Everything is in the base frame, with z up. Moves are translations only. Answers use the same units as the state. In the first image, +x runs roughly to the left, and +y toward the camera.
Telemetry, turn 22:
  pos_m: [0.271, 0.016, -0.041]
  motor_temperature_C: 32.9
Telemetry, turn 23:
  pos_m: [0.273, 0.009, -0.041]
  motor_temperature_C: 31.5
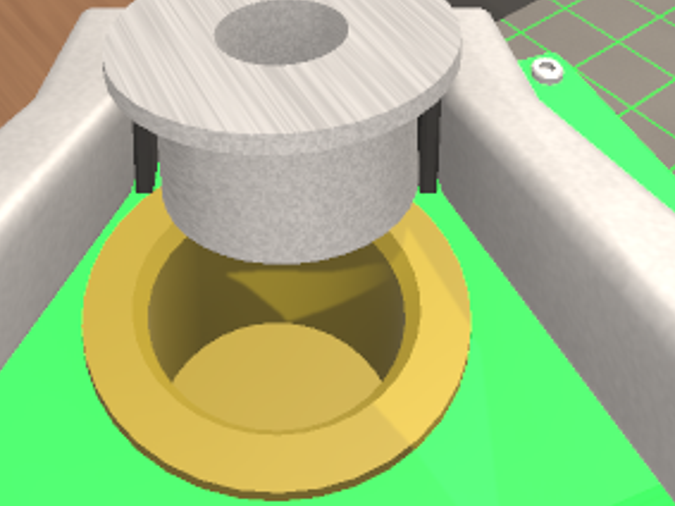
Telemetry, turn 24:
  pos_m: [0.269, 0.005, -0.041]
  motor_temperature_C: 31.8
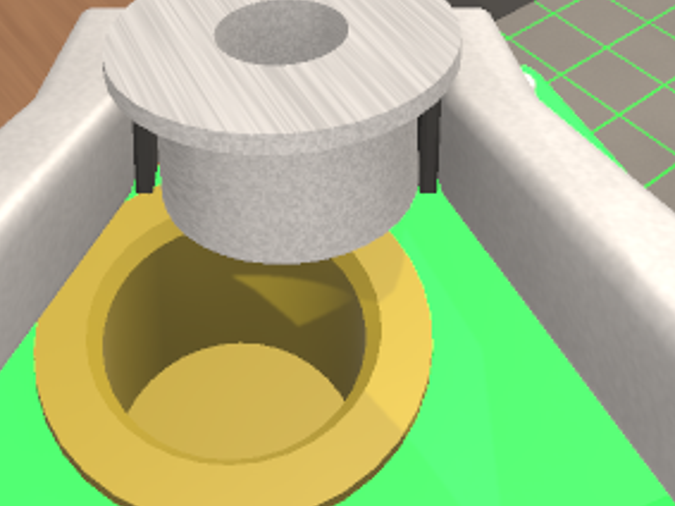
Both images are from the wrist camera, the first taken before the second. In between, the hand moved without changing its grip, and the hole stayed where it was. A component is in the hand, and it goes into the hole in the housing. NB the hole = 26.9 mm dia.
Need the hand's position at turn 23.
[0.273, 0.009, -0.041]
